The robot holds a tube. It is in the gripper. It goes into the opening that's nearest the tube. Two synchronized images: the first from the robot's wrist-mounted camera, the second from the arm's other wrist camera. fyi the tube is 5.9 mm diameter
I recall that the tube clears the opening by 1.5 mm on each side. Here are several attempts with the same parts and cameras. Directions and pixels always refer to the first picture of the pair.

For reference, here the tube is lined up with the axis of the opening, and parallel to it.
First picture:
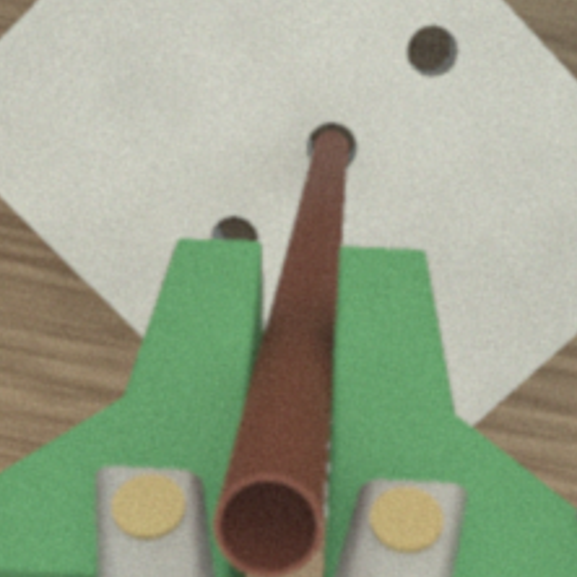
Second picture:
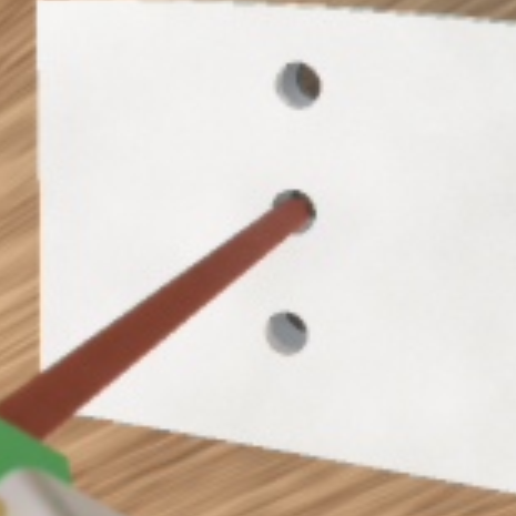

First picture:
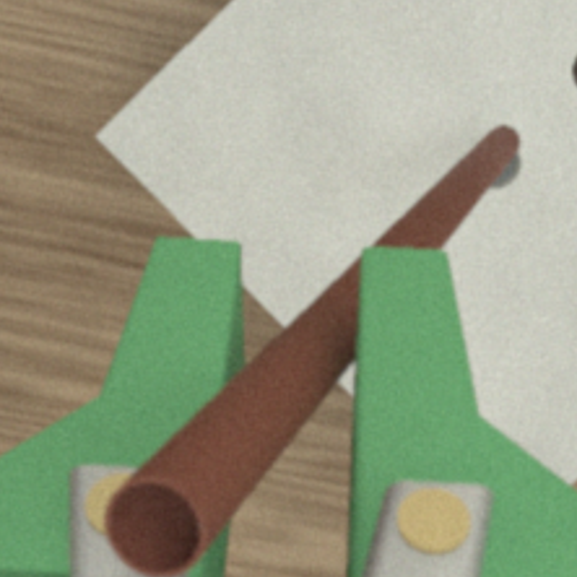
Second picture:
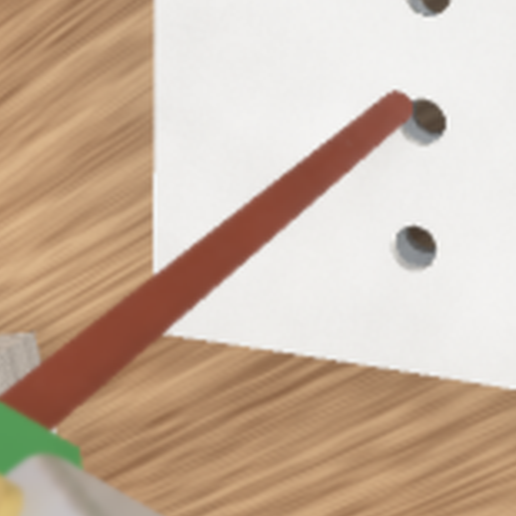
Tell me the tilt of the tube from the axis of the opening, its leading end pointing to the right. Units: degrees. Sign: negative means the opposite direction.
+12.1
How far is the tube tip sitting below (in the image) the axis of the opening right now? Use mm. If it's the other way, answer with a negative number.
-4.9
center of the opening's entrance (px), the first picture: (496, 163)
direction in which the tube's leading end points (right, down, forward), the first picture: [0.24, -0.22, 0.95]

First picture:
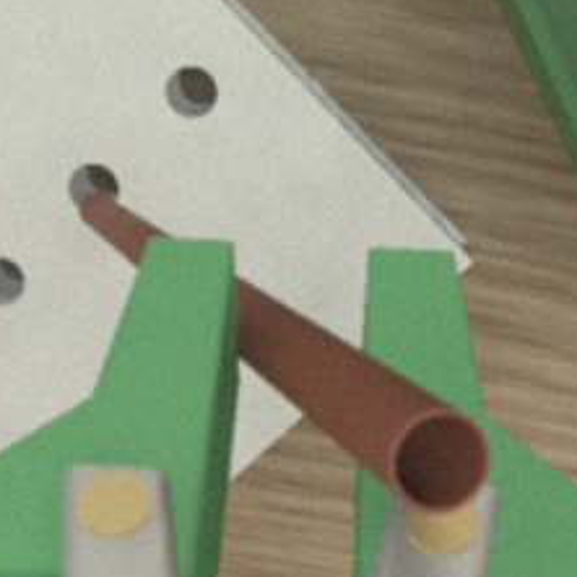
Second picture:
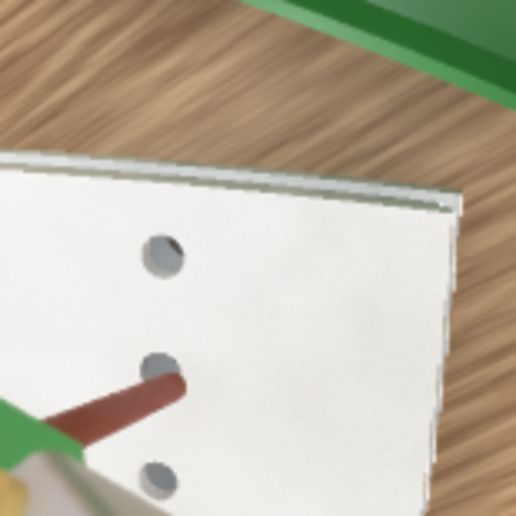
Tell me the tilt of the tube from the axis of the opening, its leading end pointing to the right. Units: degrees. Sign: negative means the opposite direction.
-17.1
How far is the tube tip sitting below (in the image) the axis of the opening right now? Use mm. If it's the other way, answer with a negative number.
+3.5
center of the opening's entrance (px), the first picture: (93, 188)
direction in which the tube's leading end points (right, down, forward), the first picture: [-0.27, -0.13, 0.95]

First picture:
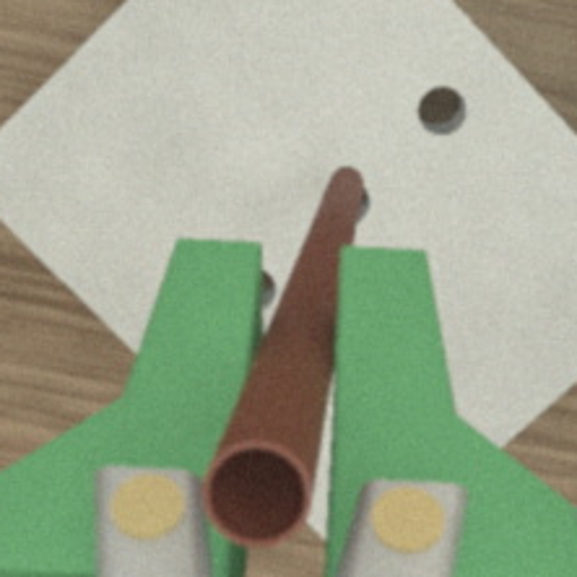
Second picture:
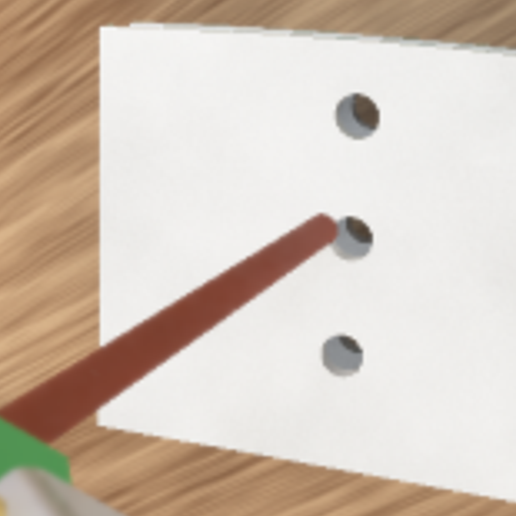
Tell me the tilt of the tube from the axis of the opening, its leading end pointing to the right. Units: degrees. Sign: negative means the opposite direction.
+1.1
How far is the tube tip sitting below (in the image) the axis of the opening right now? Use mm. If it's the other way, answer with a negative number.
-5.0
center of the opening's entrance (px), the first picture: (345, 202)
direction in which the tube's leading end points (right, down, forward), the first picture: [0.05, -0.17, 0.98]

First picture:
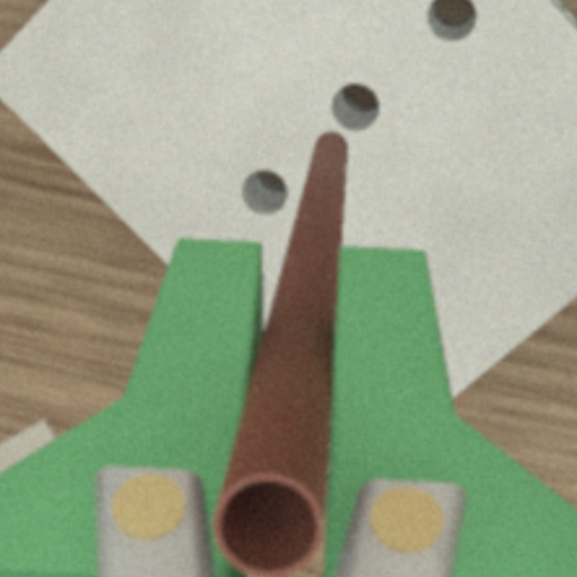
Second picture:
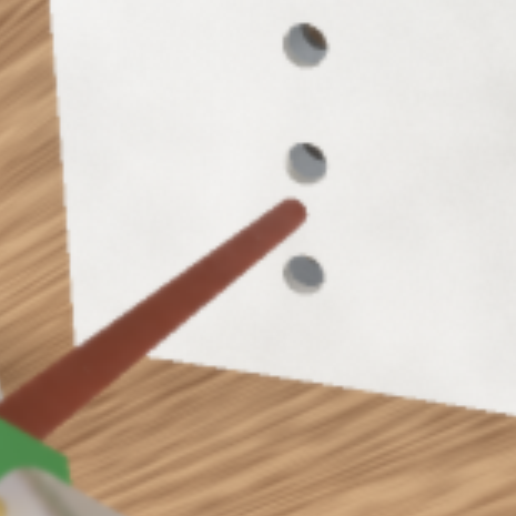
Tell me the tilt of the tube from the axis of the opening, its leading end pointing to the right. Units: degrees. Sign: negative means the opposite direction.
-5.8
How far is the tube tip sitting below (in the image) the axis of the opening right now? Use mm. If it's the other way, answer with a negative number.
+4.0
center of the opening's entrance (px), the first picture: (355, 107)
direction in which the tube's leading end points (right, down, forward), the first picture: [0.03, -0.22, 0.98]
